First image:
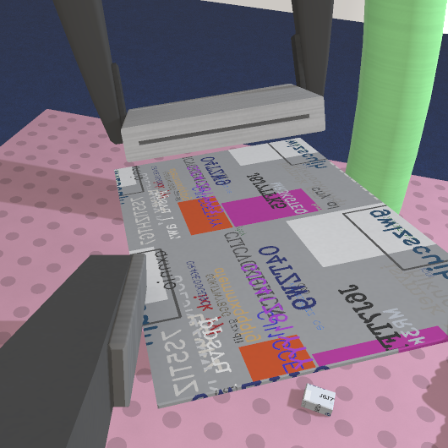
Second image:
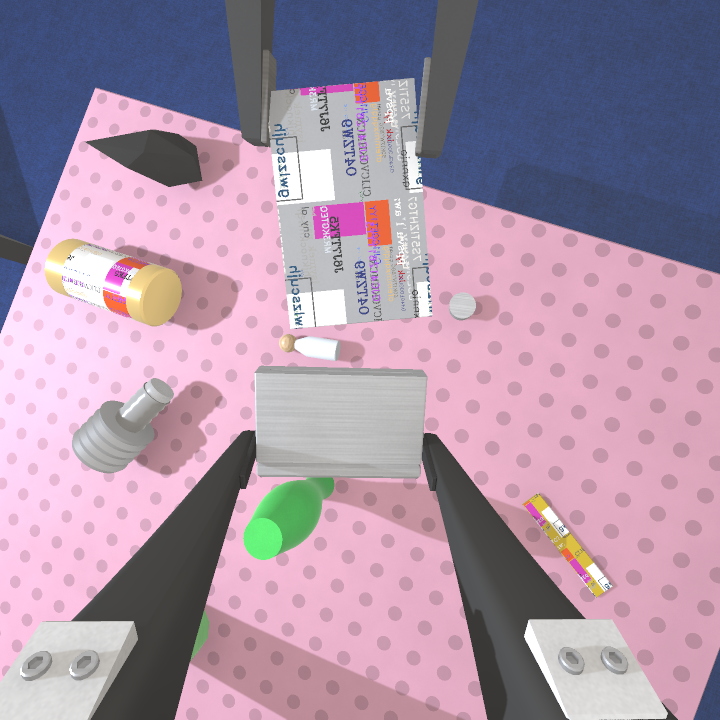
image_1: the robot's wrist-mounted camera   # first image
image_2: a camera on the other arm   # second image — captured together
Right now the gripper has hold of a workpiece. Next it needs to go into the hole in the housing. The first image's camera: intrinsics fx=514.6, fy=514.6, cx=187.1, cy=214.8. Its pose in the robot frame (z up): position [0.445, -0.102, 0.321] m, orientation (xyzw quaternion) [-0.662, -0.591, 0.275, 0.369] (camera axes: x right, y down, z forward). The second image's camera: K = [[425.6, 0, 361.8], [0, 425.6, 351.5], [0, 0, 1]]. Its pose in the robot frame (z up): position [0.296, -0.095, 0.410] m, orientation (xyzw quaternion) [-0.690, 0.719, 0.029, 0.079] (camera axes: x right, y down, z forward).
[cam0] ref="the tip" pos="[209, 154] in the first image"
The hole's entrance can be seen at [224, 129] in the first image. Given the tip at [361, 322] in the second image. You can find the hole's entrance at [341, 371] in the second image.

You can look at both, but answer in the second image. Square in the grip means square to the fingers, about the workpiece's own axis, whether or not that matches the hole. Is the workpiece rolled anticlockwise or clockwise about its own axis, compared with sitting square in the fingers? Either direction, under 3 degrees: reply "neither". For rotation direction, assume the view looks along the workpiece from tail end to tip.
anticlockwise
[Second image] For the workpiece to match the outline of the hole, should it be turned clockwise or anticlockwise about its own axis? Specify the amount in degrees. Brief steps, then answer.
Across its tip, its midline runs from [294, 329] to [428, 316]
Matched to the hole, that would run from [293, 329] to [428, 316]
So it's rolled about 2° clockwise
=> 2 degrees anticlockwise
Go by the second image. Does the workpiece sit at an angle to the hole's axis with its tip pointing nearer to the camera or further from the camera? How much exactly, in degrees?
7 degrees nearer
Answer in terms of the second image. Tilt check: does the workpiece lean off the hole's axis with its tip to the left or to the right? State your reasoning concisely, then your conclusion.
Tip at [361, 322]
50 mm back along its center line: [348, 187]
If it were straight, that would be at [366, 182]
The difference has a component of 17.1 px to the left
At about 2.77 px/mm, that's 17.1 / 2.77 = 6.2 mm
Its tail end leans asin(6.2 / 50) = 7° that way, so its tip points to the right
=> right
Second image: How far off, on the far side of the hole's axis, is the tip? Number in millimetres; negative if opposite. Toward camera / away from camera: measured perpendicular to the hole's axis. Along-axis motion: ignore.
2.8
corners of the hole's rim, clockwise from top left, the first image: [141, 140], [306, 114], [306, 118], [142, 144]
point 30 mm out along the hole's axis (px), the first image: [238, 150]
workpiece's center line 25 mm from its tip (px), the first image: [232, 188]
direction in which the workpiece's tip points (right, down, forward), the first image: [-0.19, -0.43, 0.88]
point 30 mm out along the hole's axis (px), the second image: [343, 292]
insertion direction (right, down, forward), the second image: [-0.03, 0.98, 0.21]
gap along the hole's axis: 18.4 mm
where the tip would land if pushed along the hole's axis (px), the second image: [359, 369]
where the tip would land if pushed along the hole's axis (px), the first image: [203, 141]
